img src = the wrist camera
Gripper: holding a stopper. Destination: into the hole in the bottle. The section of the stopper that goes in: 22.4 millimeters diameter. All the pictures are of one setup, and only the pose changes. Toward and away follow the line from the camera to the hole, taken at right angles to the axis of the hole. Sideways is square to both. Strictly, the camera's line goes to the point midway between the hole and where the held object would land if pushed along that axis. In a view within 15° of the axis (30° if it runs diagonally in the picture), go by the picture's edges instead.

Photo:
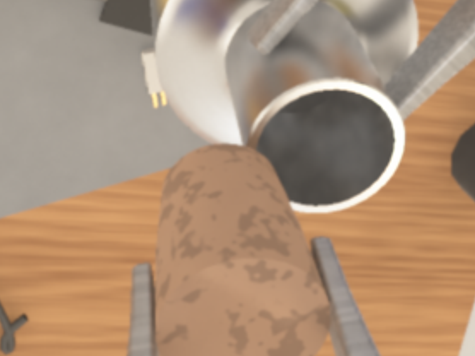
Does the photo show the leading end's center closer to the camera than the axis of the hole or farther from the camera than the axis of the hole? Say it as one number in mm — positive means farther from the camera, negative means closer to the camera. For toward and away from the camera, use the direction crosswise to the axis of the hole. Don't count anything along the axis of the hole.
+2.5
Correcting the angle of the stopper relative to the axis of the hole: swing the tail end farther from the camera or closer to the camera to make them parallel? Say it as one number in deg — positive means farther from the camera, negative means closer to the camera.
0

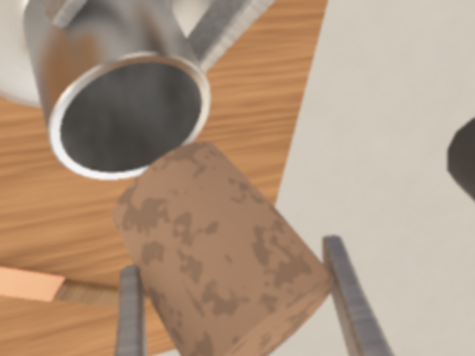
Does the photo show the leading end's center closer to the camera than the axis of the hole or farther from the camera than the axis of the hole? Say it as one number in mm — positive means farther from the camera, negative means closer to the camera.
+8.2
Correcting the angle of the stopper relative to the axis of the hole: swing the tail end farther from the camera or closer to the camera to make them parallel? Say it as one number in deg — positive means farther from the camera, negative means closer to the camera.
-17

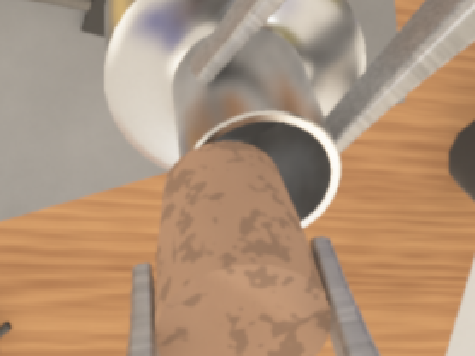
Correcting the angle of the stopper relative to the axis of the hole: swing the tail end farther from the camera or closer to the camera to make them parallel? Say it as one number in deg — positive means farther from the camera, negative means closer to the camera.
-2

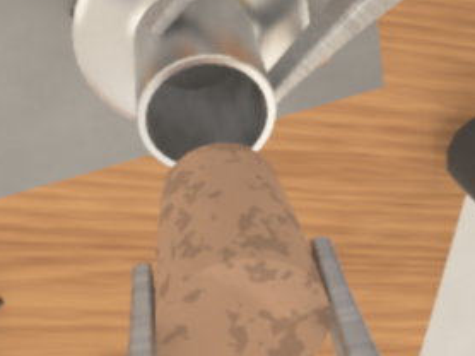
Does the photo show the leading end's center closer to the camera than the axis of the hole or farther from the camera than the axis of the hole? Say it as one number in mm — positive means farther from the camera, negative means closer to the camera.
0.0
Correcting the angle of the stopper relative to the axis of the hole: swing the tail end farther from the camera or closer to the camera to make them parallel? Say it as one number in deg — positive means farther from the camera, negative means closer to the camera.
0

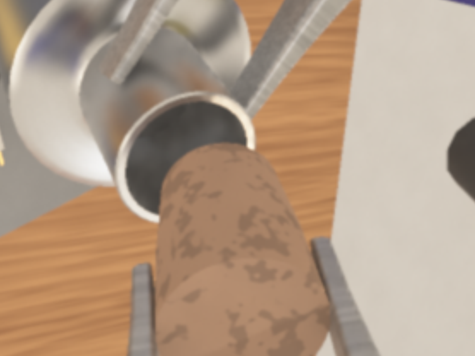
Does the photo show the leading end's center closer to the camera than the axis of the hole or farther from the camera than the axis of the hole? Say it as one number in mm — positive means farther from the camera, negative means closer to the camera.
-0.8

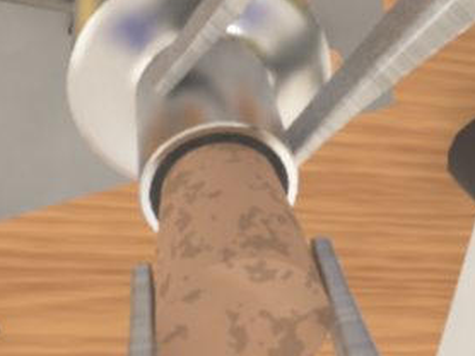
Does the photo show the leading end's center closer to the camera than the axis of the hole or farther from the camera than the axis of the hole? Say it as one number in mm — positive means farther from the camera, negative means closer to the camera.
0.0
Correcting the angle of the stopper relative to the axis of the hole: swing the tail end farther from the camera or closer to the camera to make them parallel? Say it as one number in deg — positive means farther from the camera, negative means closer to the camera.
0

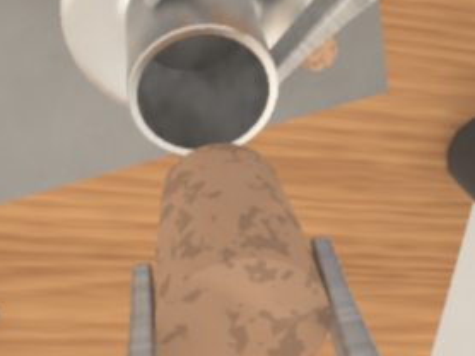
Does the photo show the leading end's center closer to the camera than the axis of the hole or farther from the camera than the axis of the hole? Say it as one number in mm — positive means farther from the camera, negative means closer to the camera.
+11.1
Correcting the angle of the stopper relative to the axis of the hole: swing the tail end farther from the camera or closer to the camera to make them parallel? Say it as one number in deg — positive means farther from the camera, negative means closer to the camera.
-1

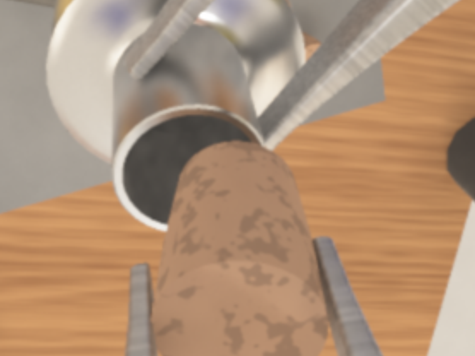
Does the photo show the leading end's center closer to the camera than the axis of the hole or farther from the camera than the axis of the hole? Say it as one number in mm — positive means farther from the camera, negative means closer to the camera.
+1.1
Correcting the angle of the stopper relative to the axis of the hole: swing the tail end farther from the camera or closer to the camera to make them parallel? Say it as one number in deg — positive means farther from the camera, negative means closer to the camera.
0
